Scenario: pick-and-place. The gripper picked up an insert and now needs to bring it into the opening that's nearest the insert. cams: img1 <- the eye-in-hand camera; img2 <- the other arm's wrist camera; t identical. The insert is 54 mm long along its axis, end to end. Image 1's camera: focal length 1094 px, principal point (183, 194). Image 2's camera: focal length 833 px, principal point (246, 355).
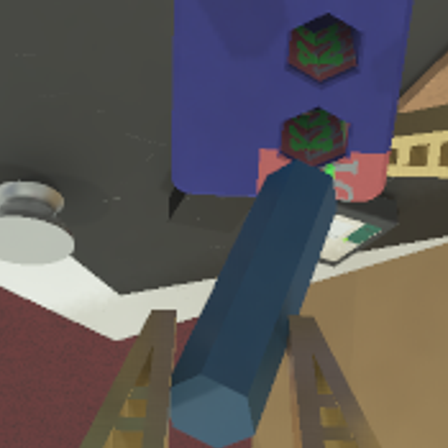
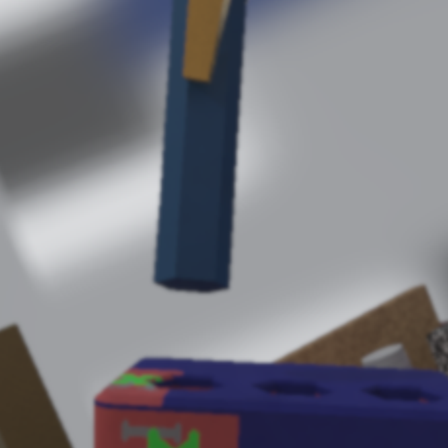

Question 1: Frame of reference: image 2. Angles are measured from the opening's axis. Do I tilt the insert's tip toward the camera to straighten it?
No.

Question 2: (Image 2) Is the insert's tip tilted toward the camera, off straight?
Yes.

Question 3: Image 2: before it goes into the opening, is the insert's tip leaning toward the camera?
yes

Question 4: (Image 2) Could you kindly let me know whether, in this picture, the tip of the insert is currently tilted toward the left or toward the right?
The tip is tilted toward the left.

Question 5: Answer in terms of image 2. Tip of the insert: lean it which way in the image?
Right

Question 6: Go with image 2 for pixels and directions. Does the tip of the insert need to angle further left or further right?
Further right

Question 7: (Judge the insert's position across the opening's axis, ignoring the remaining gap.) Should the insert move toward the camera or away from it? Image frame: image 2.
toward

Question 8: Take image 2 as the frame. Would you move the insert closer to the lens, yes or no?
Yes

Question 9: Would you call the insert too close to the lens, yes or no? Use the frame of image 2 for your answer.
No
